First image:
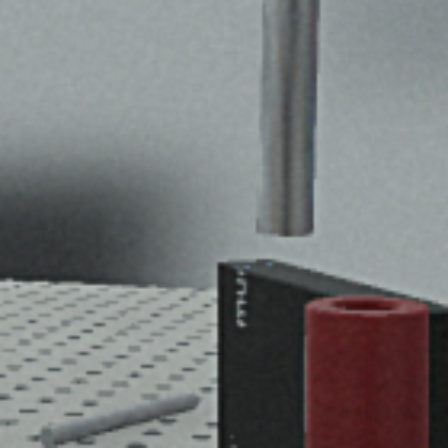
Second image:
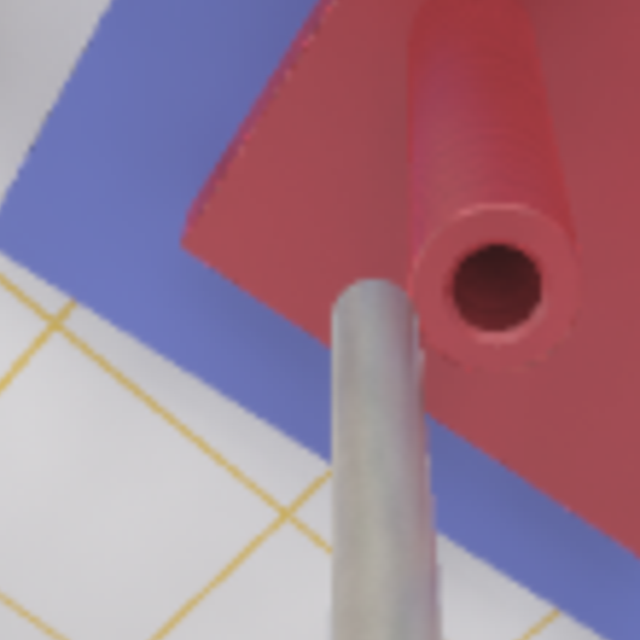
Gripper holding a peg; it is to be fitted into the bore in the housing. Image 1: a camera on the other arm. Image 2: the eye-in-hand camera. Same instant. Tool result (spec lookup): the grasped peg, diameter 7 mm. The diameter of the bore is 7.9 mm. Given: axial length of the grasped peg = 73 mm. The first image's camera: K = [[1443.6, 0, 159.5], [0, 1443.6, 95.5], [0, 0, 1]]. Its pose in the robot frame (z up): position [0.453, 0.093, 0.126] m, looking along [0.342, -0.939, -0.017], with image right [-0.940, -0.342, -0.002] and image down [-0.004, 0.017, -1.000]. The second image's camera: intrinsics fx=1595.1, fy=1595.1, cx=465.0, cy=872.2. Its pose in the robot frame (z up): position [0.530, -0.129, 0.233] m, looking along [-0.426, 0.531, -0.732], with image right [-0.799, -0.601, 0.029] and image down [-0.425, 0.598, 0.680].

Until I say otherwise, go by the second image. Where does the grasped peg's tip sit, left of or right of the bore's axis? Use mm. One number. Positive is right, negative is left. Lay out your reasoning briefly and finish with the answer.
Tip at (375, 320), bore at (497, 293)
Gap along the axis ≈ 9.2 mm
Pushed straight in, it lands at (376, 275)
Its miss has a component of 120.0 px left
Scale that way ≈ 11.47 px/mm
Offset = 120.0 / 11.47 = 10.5 mm
Final answer: -10.5
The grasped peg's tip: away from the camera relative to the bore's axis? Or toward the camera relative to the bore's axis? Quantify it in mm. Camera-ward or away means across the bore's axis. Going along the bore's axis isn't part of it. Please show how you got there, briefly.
The second image: tip at (375, 320), bore at (497, 293)
The first image: tip at (284, 233), bore at (367, 304)
Let g be the gap along the axis, d the offset away from the second image's camera, and s the offset to the right in the second image
s ≈ -10.5 mm
In the second image it looks 1.0 mm out along the axis: 0.39 g + 0.92 d + 0.08 s = 1.0
In the first image it looks 8.7 mm out along the axis: 0.99 g - 0.14 d + 0.07 s = 8.7
Solving: g = 9.3 mm, d = -1.9 mm
Final answer: toward, 1.9 mm
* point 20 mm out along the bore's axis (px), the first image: (367, 146)
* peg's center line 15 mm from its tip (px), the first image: (288, 113)
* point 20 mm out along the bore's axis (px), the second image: (508, 398)
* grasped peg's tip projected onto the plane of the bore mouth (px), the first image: (284, 306)
